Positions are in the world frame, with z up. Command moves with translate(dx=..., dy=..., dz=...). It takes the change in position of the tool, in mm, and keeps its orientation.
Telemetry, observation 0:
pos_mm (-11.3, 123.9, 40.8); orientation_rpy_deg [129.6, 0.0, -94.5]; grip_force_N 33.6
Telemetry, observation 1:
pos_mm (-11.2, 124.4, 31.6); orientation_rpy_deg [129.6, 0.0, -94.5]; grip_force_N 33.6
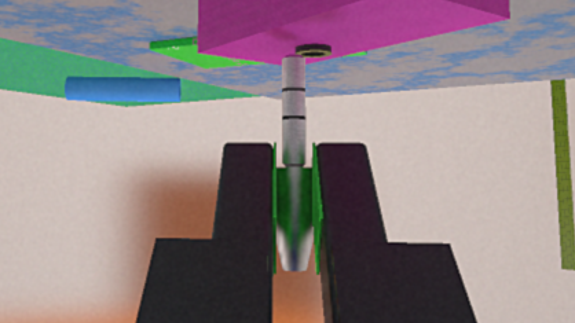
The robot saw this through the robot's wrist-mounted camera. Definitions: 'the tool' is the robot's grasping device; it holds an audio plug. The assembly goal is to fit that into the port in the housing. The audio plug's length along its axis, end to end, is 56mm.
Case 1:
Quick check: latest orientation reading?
[129.6, 0.0, -94.5]

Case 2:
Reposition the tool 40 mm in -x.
translate(dx=-40.0, dy=0.0, dz=0.0)

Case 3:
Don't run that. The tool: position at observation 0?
(-11.3, 123.9, 40.8)
